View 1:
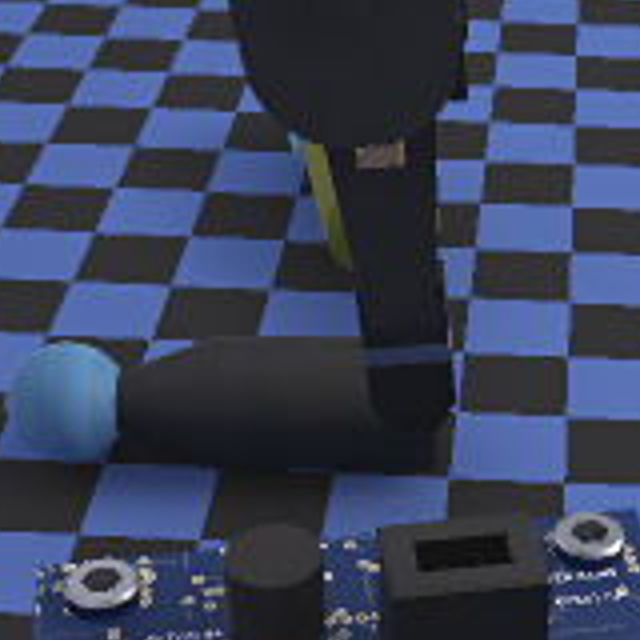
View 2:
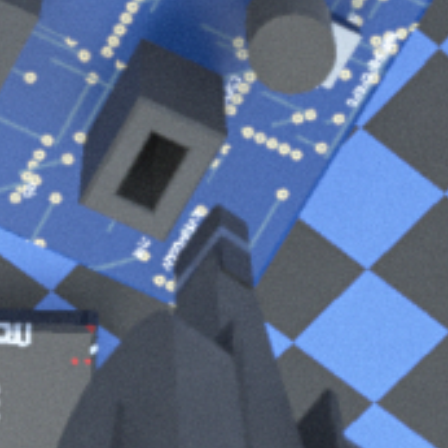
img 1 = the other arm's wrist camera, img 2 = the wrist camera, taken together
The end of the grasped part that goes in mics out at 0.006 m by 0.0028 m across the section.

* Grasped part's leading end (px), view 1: [417, 424]
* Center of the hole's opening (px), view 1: [462, 550]
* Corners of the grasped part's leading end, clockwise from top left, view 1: [396, 420], [439, 416], [439, 429], [396, 432]
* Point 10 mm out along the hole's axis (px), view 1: [464, 440]
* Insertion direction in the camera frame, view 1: [-0.03, 0.82, 0.57]
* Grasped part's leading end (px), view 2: [209, 225]
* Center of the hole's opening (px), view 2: [152, 172]
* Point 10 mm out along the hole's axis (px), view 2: [151, 239]
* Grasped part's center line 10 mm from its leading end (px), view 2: [213, 287]
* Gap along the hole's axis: 9.0 mm
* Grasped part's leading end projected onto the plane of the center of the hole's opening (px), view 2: [207, 166]
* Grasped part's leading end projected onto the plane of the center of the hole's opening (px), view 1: [418, 521]

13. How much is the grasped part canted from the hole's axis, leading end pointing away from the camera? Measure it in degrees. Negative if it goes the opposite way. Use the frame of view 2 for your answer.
6

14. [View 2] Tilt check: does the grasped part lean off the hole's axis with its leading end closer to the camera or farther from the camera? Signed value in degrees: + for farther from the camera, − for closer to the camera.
6

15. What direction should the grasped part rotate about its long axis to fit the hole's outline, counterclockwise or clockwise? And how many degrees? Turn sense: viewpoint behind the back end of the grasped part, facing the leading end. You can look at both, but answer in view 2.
8 deg counterclockwise

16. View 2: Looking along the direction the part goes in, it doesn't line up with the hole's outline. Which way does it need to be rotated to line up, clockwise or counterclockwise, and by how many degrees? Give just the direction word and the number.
counterclockwise 8

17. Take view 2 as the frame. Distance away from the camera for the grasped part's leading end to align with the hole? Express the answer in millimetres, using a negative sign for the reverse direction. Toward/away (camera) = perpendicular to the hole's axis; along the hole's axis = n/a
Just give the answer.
0.6

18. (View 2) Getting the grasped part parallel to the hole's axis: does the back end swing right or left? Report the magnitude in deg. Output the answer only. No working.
0 deg
